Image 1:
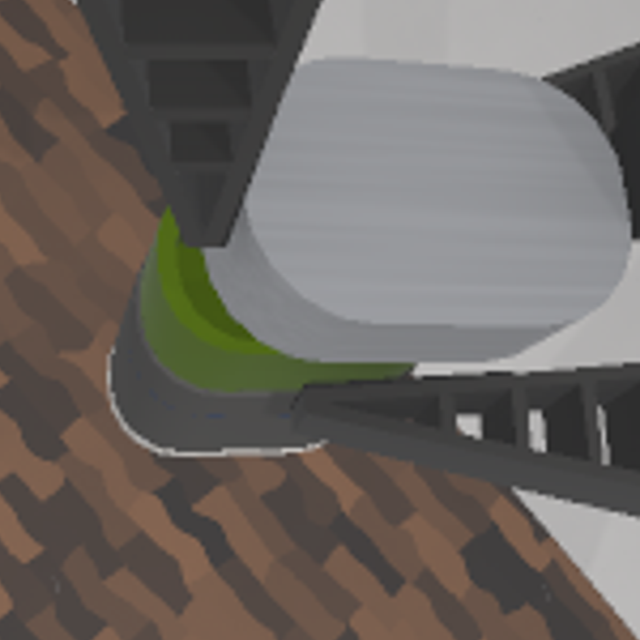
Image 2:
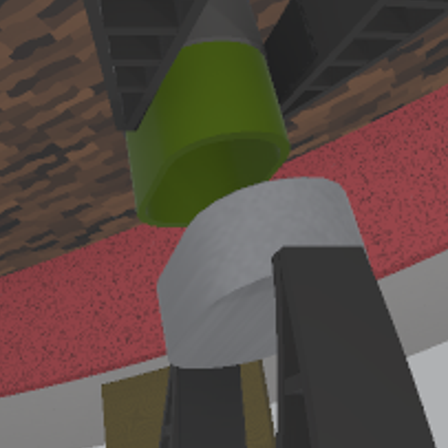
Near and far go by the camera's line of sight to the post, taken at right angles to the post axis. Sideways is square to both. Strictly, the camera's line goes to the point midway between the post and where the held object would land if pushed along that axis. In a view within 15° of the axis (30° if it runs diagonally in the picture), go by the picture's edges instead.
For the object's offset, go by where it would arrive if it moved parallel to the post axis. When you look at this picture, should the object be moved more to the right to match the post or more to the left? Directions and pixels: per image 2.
left
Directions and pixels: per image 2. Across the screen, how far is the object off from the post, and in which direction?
4.9 mm to the right
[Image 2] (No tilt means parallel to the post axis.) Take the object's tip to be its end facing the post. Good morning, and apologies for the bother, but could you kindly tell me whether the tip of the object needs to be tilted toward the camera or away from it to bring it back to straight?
Toward
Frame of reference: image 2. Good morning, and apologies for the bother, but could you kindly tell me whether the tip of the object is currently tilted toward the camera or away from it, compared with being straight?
Away
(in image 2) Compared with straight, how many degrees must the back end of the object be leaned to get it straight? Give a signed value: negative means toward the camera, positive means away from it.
+6°
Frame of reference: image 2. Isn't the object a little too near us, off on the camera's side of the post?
Yes
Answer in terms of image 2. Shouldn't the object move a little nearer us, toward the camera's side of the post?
No
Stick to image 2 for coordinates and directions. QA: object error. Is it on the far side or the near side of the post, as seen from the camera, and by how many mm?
Near side, 2.9 mm
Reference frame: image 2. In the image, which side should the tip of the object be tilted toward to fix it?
Right
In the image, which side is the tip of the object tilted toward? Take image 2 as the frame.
Left
